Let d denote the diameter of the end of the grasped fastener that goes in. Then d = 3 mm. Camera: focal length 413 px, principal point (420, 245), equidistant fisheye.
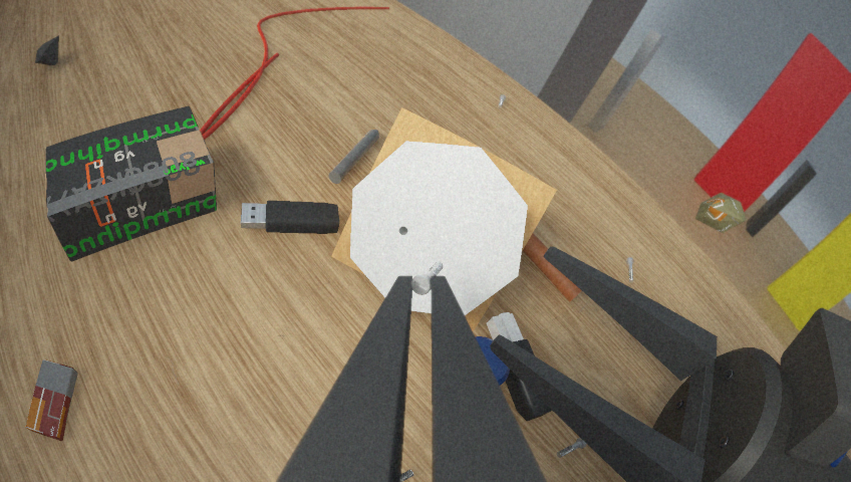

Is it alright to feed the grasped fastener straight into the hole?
No. Swing the grasped fastener's rear end 9 degrees to the right, pivoting on its leading end. Shift the grasped fastener 17 mm to the left and 4 mm toward the top of the picture. Then guide it straight in.
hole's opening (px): (403, 230)
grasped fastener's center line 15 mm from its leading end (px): (425, 279)
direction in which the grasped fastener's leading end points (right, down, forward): [0.29, -0.22, 0.93]
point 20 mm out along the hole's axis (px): (393, 242)
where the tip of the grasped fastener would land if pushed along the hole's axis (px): (446, 241)
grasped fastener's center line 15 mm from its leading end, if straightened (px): (434, 280)
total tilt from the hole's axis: 9 degrees
